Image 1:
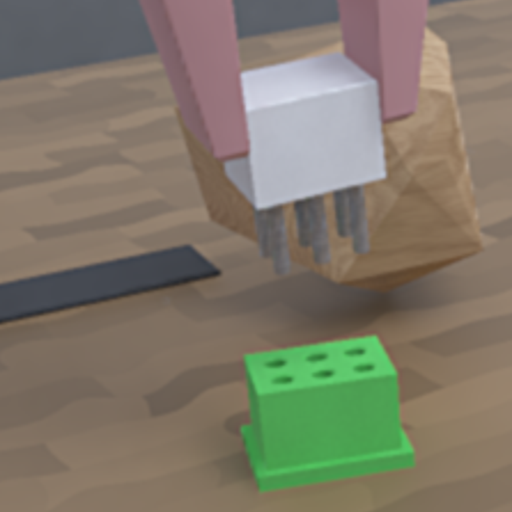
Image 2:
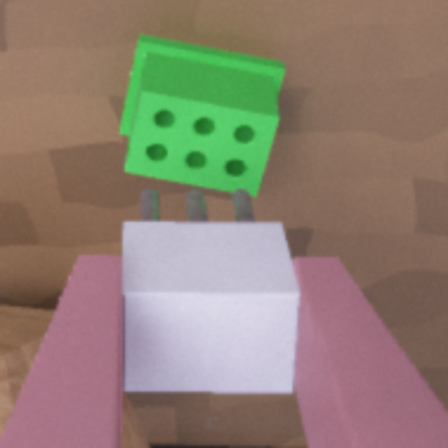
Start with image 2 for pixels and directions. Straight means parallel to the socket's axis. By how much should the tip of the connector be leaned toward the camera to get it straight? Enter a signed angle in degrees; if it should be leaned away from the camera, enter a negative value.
6°
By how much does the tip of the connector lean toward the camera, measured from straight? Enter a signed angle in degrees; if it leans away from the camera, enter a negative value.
-6°
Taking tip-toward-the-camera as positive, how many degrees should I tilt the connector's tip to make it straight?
6 degrees
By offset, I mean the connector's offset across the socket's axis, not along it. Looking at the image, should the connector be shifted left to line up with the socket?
No
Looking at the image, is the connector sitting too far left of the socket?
Yes
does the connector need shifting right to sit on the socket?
yes
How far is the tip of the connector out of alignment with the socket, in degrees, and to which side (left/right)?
4 degrees, left
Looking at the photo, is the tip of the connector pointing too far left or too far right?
It's pointing too far left.
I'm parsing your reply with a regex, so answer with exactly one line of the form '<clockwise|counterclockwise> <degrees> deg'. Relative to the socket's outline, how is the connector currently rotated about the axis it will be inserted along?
counterclockwise 10 deg
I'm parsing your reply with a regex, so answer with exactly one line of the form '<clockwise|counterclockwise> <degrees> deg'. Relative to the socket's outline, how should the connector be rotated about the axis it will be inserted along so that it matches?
clockwise 10 deg
